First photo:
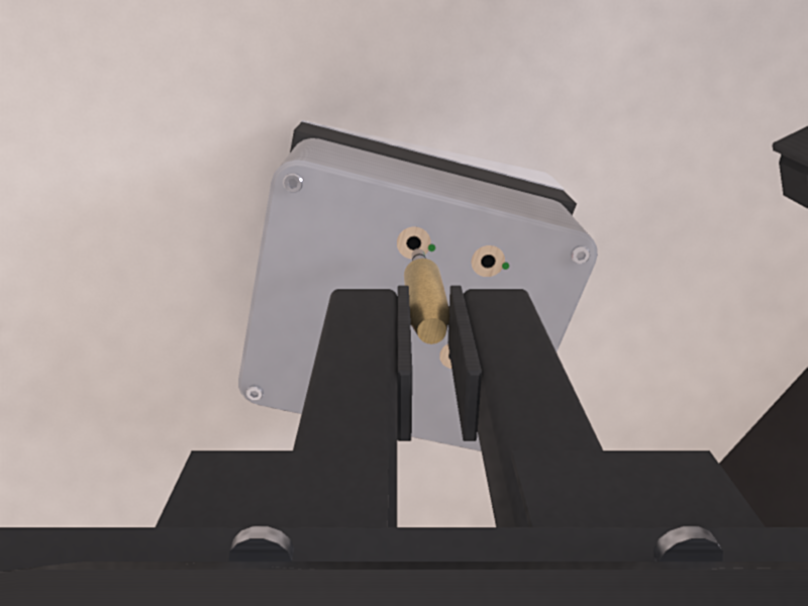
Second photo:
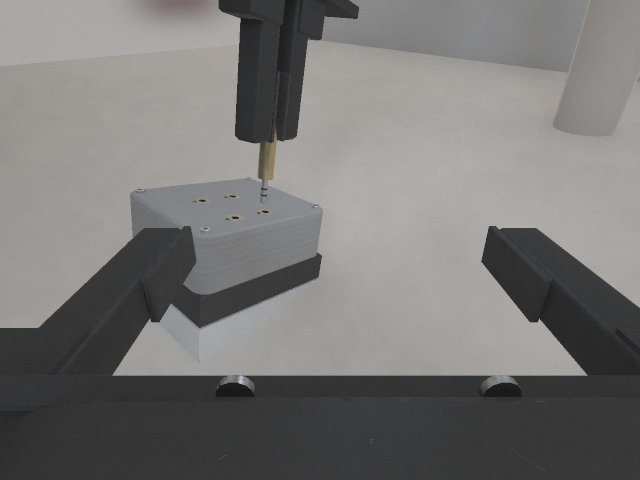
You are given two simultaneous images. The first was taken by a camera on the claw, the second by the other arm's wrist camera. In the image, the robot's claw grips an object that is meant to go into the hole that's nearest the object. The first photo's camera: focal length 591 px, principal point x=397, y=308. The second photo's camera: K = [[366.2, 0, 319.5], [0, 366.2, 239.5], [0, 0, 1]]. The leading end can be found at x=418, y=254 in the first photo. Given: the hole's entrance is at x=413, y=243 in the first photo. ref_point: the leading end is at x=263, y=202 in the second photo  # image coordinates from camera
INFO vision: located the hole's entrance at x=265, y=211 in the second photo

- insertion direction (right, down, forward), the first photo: [0.00, -0.44, 0.90]
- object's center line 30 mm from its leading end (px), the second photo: x=268, y=147
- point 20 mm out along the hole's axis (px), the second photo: x=268, y=175
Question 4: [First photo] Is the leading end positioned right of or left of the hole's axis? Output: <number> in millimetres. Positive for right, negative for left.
0.9
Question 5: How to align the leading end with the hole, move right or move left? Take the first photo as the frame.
left
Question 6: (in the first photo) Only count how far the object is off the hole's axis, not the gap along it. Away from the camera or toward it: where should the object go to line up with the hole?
Toward it
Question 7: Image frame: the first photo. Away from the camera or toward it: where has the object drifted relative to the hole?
Away from it
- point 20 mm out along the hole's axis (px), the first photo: x=416, y=273
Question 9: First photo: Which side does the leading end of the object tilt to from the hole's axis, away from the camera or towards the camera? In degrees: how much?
away, 1°
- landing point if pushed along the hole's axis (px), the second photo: x=262, y=211
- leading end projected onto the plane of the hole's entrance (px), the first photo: x=417, y=247
